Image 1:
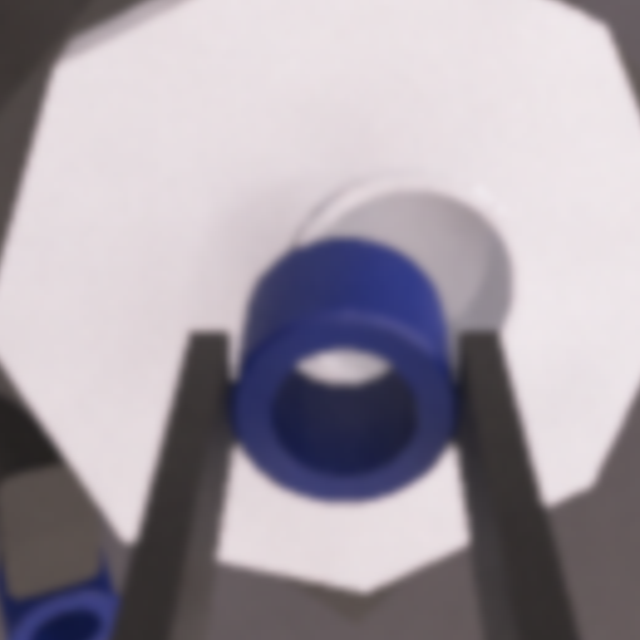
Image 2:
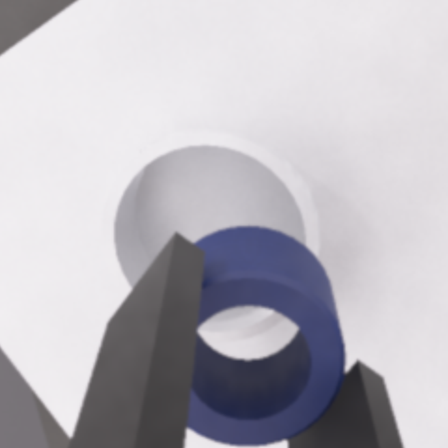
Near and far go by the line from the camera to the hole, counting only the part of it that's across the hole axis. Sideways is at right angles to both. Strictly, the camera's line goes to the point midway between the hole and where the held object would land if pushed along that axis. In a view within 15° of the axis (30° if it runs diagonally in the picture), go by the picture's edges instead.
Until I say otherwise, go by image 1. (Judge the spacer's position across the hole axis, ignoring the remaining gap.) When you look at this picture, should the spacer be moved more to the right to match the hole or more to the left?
right
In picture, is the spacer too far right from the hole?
No
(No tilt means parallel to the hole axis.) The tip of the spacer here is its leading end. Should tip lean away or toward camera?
away
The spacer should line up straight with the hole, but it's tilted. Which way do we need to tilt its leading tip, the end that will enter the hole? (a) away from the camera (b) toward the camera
a
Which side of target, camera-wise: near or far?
Near.
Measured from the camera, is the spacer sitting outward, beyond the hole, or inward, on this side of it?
Inward
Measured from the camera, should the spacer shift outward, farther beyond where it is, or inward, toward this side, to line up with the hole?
Outward
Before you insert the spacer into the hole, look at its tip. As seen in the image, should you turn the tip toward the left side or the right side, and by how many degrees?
The left side, 8 degrees
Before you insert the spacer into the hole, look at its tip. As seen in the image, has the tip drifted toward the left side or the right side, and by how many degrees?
The right side, 8 degrees
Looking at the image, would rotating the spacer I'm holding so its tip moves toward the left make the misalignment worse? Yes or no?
No
